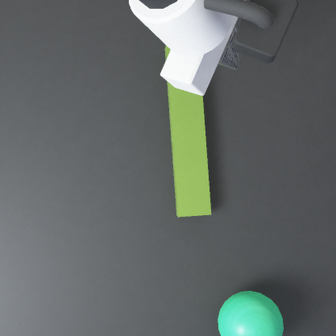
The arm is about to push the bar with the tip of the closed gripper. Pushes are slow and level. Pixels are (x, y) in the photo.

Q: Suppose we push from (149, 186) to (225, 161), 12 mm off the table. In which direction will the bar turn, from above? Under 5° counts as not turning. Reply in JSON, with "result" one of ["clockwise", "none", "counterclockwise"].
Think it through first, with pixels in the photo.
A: In the photo, it goes mostly right.
The center of mass is at (187, 130).
The push's line passes below the center of mass.
Pushing right, below the center of mass, turns it counterclockwise.
Answer: {"result": "counterclockwise"}
